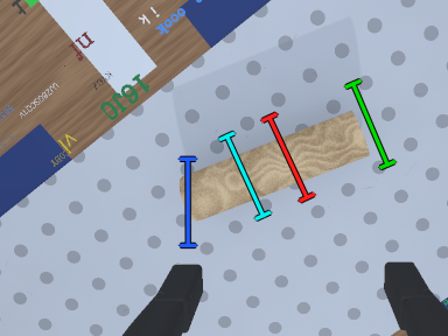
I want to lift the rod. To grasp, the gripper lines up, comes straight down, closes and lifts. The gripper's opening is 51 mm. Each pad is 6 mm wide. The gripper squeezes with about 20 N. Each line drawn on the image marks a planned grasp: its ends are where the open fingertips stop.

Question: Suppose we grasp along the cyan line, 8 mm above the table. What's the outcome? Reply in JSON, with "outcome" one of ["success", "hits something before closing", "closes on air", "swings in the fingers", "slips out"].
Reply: {"outcome": "success"}
